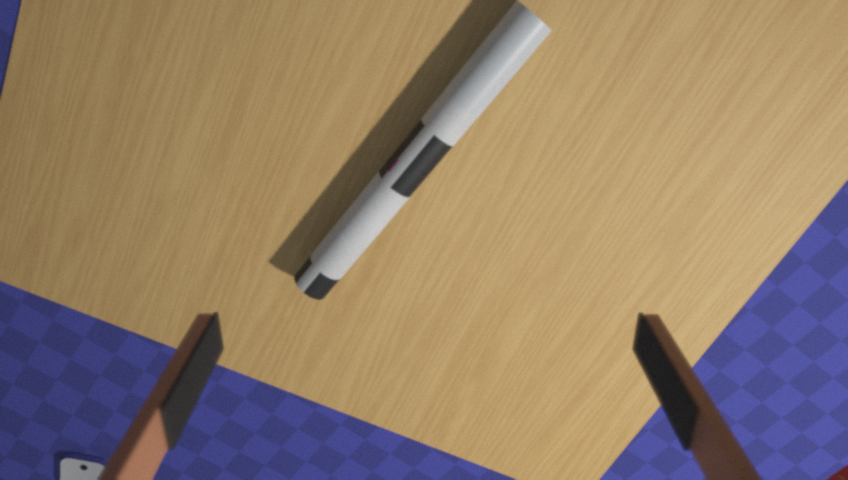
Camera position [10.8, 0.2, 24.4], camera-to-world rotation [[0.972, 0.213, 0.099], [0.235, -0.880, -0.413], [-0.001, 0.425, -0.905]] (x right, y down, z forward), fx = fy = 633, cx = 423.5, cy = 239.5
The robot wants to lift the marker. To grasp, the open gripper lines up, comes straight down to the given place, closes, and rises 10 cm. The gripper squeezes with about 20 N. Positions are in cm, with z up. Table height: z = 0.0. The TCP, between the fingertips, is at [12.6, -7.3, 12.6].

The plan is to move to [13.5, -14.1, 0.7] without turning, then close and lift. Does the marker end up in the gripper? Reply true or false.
false

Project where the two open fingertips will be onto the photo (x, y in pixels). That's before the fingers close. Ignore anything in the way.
[303, 311] and [512, 311]

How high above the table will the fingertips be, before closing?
0.7 cm
